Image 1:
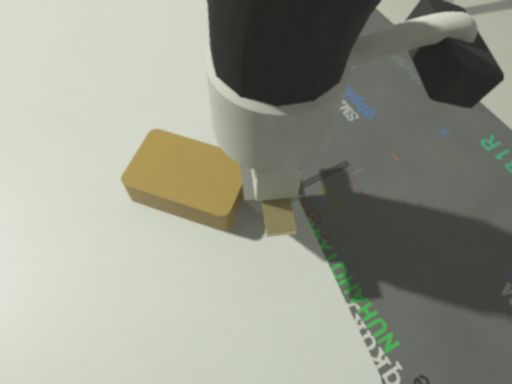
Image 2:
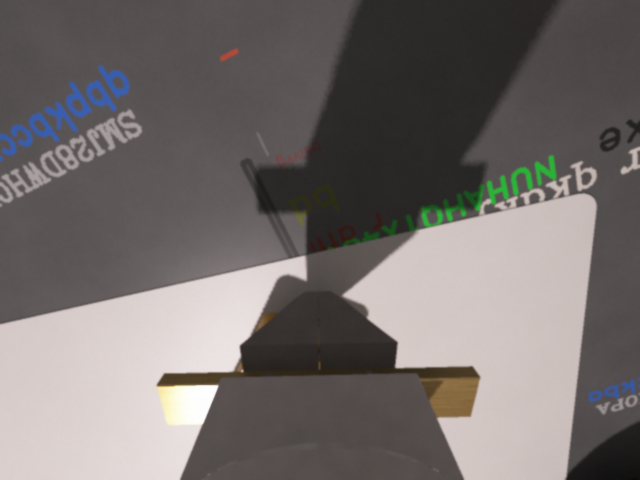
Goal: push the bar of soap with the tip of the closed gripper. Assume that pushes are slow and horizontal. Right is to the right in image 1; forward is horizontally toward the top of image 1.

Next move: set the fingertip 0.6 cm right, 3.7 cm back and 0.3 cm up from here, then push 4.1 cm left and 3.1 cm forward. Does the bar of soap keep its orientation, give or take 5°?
Yes.

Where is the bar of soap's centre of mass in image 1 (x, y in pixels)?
(189, 178)
